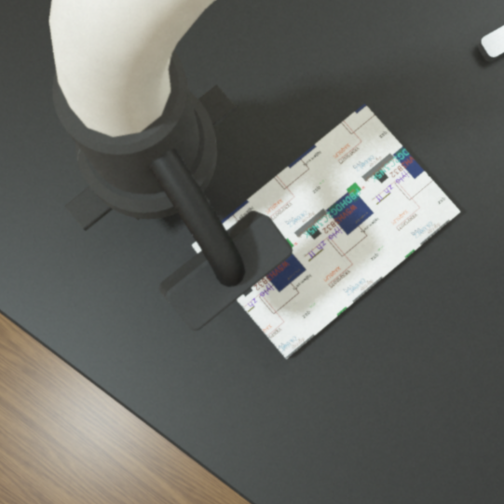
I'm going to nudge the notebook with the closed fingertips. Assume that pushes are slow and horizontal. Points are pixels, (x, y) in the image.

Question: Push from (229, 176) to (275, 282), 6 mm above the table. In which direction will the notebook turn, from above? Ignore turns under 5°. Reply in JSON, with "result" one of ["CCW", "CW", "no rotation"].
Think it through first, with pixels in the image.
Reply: In the image, it goes mostly down.
The center of mass is at (325, 230).
The push's line passes left of the center of mass.
Pushing down, left of the center of mass, turns it counterclockwise.
Answer: {"result": "CCW"}
